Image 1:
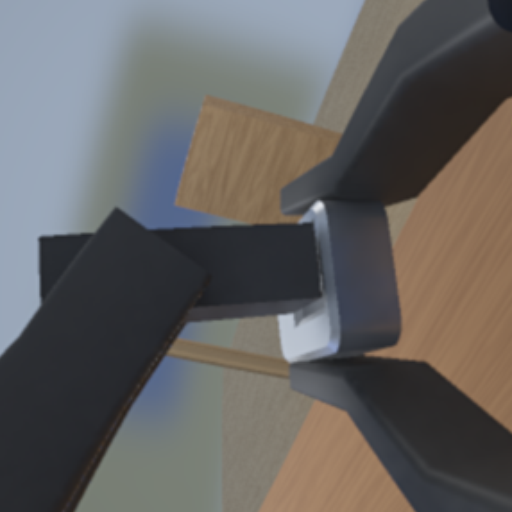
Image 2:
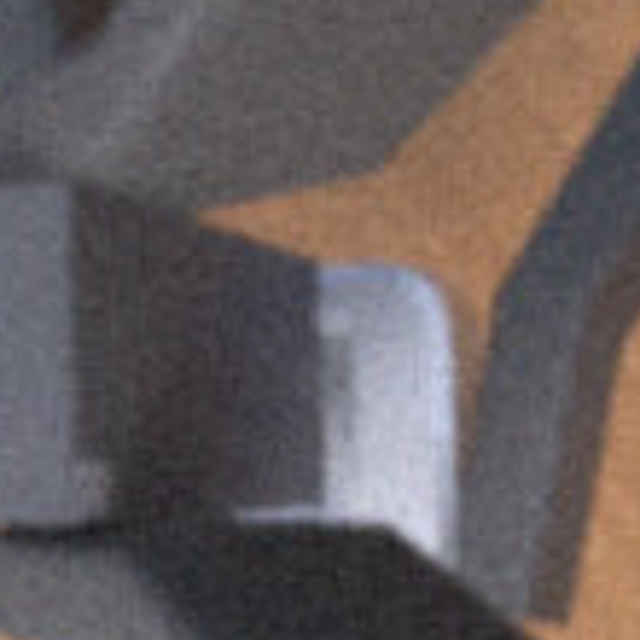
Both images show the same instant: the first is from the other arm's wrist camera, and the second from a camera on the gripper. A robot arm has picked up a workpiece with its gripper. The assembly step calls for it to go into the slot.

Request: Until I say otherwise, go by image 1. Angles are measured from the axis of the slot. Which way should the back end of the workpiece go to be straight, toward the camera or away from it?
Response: Away from the camera, by 2°.
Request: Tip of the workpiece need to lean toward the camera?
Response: Yes
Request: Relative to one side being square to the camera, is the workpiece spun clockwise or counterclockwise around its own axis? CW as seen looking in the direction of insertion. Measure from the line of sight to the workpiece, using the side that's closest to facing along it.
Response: counterclockwise
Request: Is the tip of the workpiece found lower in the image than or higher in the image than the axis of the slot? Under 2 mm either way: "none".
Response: none
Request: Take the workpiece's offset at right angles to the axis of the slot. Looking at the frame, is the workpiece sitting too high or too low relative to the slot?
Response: Too high
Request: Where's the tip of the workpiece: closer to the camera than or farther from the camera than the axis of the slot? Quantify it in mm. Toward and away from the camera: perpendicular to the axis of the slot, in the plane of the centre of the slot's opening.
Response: closer, 7 mm
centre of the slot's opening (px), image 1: [303, 277]
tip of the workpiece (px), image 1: [303, 271]
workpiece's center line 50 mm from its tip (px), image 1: [80, 285]
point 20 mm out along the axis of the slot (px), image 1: [221, 282]
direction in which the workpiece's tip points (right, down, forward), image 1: [0.91, -0.07, 0.40]
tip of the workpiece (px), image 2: [241, 387]
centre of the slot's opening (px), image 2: [252, 458]
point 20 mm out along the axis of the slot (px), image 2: [176, 465]
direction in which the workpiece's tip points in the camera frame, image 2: [0.35, 0.06, 0.93]
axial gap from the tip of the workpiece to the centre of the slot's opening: 2 mm
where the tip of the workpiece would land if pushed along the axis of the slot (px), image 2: [248, 387]
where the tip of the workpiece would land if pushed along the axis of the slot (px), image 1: [310, 270]
